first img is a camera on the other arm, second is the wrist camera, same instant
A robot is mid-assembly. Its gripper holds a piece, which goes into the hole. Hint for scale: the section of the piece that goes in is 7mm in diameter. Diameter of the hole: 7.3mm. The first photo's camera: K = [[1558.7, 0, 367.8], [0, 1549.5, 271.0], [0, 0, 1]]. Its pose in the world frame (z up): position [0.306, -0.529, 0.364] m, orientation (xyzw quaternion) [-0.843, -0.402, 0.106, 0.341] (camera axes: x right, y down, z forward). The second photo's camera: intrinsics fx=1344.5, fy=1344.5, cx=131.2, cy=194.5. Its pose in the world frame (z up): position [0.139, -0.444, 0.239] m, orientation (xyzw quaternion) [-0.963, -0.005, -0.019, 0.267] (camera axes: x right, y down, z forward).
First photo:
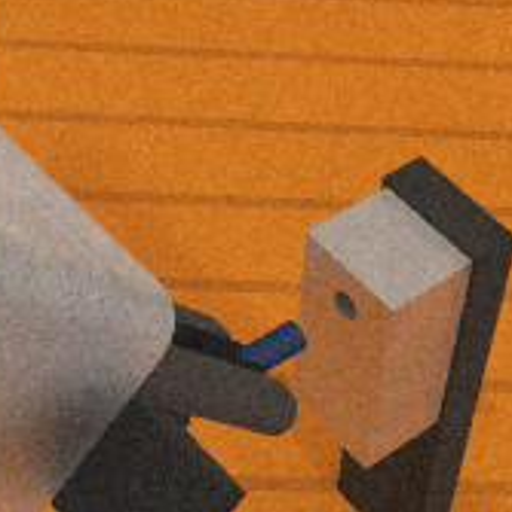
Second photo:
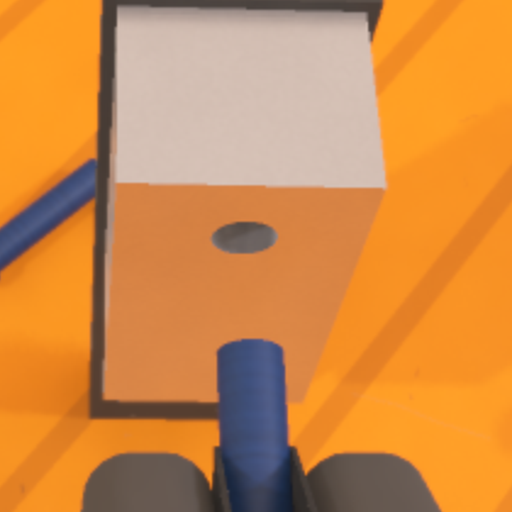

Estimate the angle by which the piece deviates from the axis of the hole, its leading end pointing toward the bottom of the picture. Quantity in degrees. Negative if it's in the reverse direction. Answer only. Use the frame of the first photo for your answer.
0.1
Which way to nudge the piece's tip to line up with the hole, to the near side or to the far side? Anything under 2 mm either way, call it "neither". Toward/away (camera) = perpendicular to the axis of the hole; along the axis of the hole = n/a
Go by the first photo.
neither
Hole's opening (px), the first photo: (345, 305)
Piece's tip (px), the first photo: (296, 334)
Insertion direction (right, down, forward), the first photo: [0.75, -0.44, 0.49]
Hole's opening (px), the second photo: (244, 238)
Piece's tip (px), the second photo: (250, 353)
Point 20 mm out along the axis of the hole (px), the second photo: (252, 411)
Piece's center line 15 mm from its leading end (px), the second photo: (256, 493)
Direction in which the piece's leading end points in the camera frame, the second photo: [0.00, -0.86, 0.52]
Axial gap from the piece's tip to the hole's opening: 13.6 mm
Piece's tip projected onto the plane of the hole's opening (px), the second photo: (244, 238)
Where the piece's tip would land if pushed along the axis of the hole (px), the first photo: (345, 305)
